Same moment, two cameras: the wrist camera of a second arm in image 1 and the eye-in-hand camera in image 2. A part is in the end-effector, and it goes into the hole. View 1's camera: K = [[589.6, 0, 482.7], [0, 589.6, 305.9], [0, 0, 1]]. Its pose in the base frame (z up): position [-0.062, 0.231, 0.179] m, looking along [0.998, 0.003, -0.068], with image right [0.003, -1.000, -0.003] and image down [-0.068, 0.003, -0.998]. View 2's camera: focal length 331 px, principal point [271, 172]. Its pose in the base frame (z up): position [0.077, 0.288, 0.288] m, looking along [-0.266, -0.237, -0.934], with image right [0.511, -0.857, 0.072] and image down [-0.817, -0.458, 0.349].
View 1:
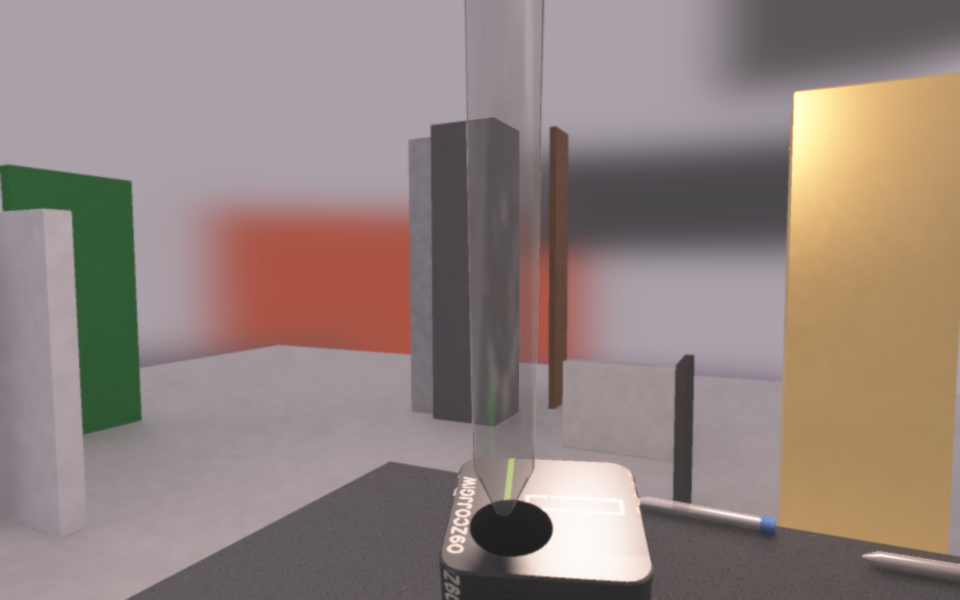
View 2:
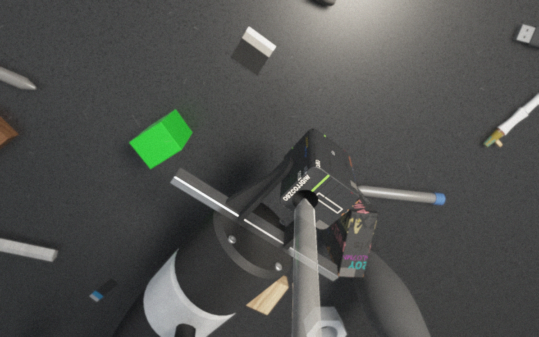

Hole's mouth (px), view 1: [511, 526]
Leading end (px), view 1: [503, 510]
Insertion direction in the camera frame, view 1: [0.02, 0.94, 0.33]
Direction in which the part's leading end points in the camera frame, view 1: [0.01, 0.94, 0.33]
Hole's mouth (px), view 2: [305, 200]
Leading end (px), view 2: [304, 200]
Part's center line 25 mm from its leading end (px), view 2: [304, 235]
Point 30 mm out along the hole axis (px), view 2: [305, 242]
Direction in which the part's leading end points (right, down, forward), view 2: [0.07, -0.55, 0.83]
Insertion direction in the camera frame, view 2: [0.08, -0.54, 0.84]
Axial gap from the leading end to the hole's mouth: 2 mm
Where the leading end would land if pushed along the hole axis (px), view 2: [304, 197]
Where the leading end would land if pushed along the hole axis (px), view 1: [503, 521]
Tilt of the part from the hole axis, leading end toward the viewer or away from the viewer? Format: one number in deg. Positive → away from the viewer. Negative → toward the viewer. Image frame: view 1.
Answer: 0
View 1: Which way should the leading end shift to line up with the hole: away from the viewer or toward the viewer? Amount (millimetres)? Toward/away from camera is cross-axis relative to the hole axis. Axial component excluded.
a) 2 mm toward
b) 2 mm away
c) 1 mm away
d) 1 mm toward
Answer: d
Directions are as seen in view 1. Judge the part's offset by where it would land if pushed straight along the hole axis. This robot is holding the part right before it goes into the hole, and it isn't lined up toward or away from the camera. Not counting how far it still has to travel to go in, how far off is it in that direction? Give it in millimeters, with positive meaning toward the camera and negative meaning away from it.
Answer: -1 mm
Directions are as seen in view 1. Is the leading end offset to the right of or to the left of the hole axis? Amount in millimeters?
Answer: 1 mm left
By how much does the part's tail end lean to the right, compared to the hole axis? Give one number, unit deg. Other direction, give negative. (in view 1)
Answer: 1
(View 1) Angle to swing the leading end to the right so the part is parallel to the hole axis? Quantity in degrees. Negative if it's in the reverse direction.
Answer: 1
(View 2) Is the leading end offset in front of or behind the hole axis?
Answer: In front
